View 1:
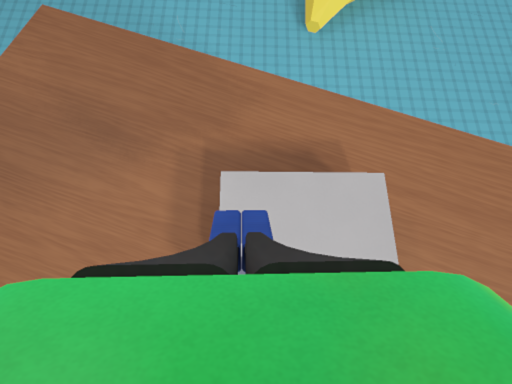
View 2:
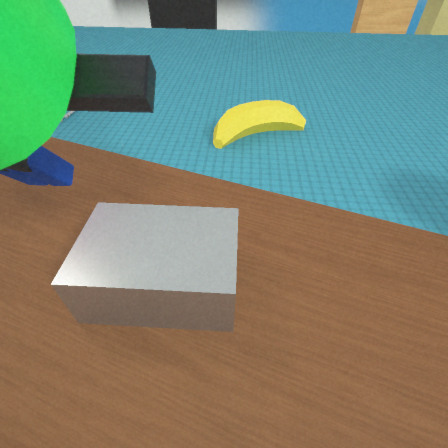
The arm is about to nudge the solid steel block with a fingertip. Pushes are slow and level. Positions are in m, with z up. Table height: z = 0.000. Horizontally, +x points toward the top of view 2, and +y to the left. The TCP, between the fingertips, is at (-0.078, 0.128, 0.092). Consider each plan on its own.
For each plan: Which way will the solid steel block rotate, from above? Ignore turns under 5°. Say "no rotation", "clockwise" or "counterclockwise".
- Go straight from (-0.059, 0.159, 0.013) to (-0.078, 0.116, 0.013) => counterclockwise
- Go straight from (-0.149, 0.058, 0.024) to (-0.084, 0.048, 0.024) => counterclockwise
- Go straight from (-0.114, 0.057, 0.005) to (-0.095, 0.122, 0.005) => clockwise
